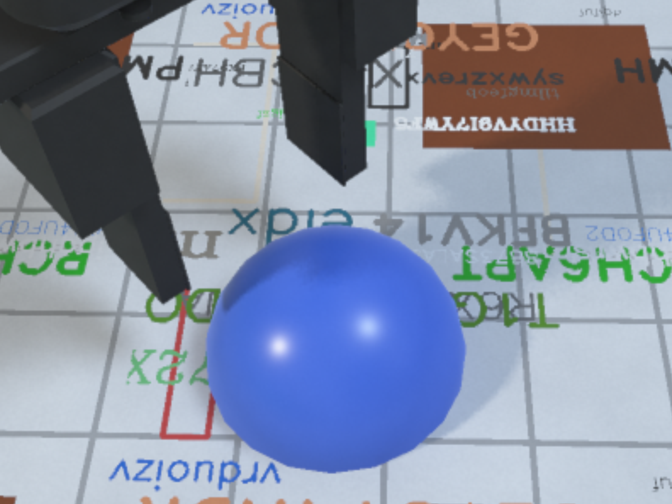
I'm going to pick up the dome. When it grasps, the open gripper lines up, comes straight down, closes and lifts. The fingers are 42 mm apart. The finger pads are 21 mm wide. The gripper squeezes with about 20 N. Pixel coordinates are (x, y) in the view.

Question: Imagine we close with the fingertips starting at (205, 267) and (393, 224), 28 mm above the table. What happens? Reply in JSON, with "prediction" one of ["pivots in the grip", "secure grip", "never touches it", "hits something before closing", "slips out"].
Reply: {"prediction": "slips out"}
